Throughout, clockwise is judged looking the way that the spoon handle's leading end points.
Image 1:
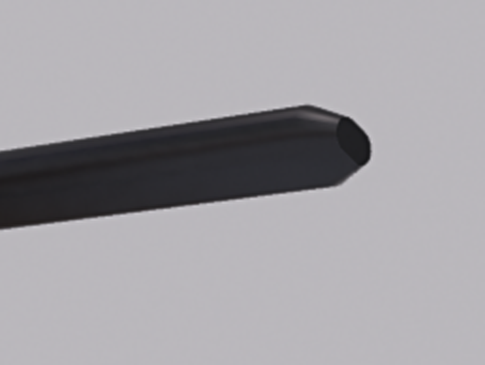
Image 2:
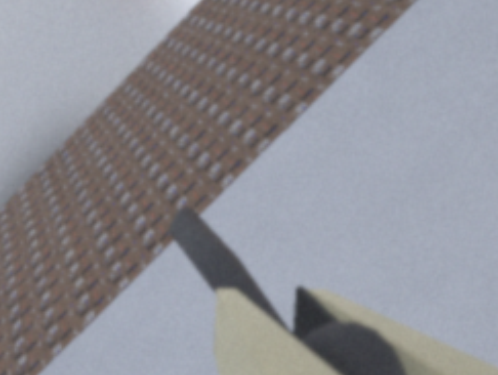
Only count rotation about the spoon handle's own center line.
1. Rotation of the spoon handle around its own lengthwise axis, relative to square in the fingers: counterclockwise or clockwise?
clockwise

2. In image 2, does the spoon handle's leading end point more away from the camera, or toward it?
away

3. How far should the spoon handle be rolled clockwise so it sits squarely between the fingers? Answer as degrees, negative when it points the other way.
-28
